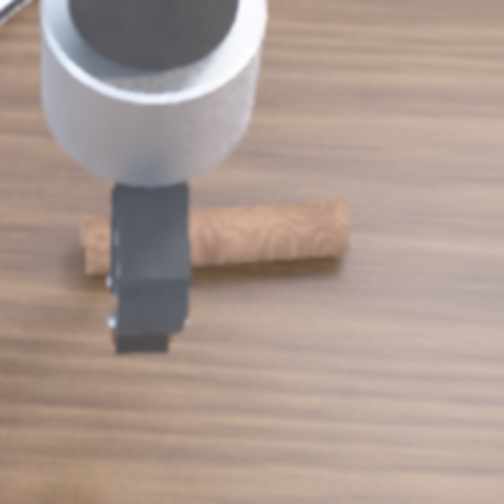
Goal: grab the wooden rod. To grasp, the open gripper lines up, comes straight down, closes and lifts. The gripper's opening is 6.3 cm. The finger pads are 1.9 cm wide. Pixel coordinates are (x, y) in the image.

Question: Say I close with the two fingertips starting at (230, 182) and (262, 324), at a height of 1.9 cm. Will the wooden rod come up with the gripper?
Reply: No
